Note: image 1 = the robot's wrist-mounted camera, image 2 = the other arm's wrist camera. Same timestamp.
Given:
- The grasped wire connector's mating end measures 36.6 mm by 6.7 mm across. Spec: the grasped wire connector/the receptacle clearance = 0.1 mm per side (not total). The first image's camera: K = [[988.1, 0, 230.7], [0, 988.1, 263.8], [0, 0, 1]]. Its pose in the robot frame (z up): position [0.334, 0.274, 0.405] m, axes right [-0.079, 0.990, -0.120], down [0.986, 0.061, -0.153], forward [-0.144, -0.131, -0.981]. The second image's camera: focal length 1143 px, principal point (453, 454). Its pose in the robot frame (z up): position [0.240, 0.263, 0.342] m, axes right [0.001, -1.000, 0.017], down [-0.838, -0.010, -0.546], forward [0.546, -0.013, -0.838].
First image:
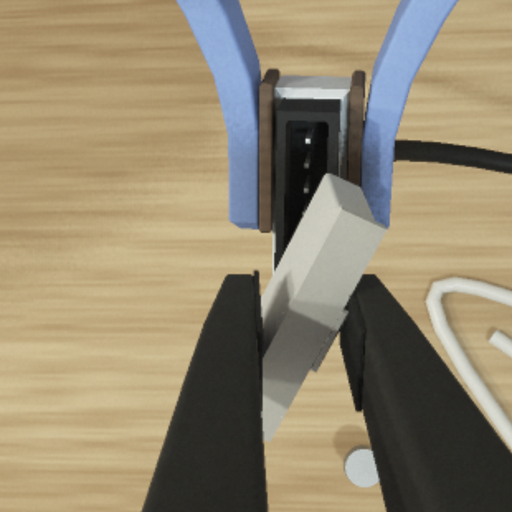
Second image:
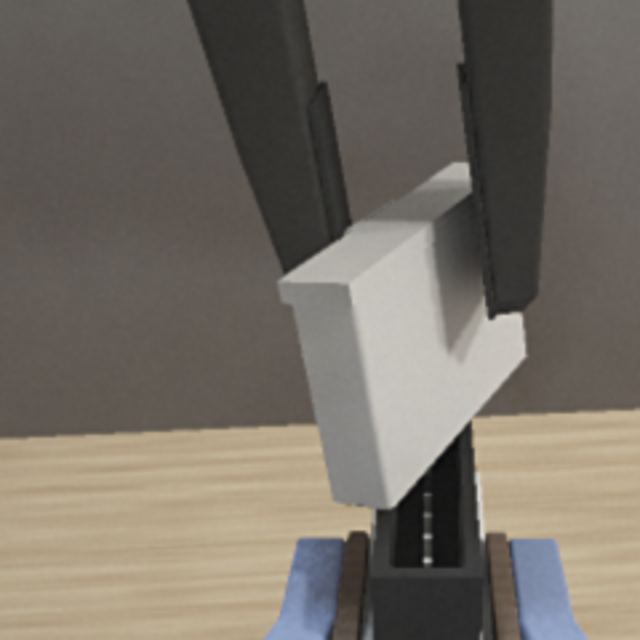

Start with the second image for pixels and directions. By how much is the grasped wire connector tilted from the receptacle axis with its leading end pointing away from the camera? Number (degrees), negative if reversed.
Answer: +1
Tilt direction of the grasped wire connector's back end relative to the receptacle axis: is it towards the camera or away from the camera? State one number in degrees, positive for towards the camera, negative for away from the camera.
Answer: +1
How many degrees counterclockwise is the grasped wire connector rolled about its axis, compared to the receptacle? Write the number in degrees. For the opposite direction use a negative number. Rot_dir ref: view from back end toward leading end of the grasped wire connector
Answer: -25
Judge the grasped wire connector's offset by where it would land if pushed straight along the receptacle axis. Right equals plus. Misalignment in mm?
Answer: 1 mm
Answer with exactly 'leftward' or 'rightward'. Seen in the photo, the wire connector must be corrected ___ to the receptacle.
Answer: leftward
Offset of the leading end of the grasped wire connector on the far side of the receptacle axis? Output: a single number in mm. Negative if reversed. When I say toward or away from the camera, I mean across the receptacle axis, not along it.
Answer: +7
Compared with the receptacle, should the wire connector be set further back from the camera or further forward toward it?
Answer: Further forward
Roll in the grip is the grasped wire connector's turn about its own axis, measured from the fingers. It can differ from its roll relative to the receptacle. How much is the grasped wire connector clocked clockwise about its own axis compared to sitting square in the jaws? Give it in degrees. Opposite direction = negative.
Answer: +25
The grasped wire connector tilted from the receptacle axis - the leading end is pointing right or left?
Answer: Right
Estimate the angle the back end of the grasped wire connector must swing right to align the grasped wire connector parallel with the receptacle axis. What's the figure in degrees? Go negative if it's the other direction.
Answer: +8
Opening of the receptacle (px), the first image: (304, 228)
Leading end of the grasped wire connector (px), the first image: (294, 274)
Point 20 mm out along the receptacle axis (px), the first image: (294, 272)
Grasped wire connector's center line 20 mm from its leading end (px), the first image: (302, 322)
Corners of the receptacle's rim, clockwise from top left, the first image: (285, 120), (328, 121), (321, 329), (281, 326)
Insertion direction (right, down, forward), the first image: [0.14, -0.36, 0.92]
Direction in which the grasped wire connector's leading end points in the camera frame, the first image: [0.00, -0.35, 0.94]
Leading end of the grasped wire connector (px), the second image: (439, 422)
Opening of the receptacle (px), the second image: (427, 471)
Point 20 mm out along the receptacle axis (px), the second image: (429, 286)
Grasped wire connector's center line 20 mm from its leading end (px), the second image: (413, 245)
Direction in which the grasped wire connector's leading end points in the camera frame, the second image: [0.13, 0.88, 0.46]
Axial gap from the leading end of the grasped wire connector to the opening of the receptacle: 2 mm
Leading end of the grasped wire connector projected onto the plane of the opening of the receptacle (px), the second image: (439, 440)
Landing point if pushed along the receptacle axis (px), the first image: (295, 269)
